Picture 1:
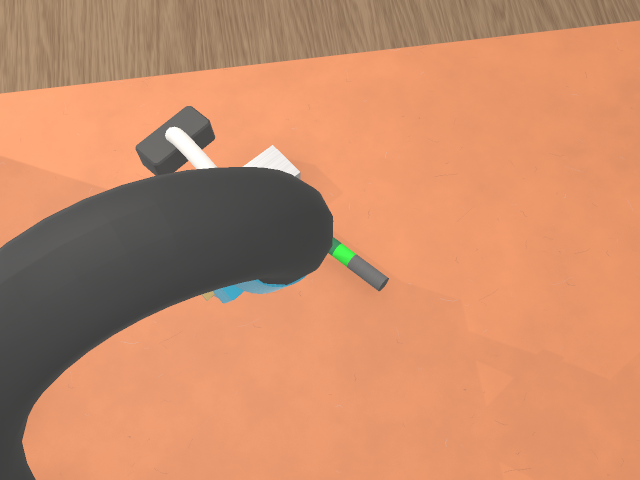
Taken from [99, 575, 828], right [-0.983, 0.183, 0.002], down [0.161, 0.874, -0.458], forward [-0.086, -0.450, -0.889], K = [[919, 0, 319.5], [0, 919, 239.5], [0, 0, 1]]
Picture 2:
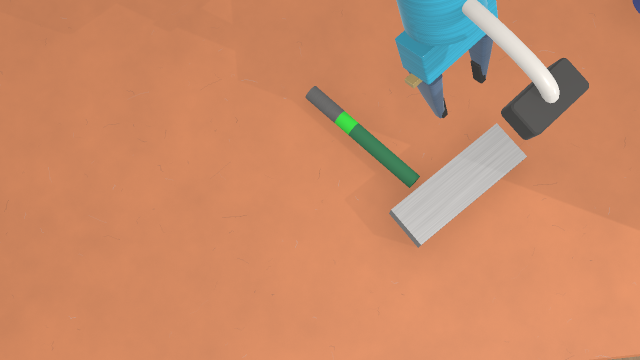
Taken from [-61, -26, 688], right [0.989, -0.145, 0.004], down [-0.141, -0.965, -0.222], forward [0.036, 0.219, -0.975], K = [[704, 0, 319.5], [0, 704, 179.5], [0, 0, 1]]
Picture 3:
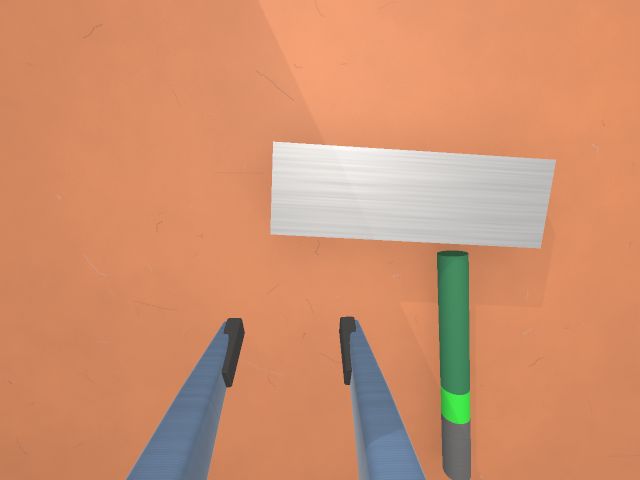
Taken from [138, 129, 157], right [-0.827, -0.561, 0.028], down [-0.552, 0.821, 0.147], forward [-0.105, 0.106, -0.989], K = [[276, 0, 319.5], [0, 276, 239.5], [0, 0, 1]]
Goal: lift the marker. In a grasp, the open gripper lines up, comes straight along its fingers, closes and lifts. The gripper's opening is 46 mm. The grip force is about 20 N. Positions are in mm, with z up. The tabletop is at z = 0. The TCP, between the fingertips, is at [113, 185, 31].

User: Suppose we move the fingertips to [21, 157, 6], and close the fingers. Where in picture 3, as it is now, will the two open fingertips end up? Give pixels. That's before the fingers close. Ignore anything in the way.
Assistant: [411, 350] and [487, 349]

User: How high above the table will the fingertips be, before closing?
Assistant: 6 mm

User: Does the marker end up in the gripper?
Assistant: Yes

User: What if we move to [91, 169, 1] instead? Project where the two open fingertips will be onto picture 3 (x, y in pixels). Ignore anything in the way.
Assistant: [301, 300] and [378, 299]

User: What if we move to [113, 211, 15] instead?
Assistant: [225, 349] and [309, 348]

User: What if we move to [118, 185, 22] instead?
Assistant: [238, 311] and [328, 310]
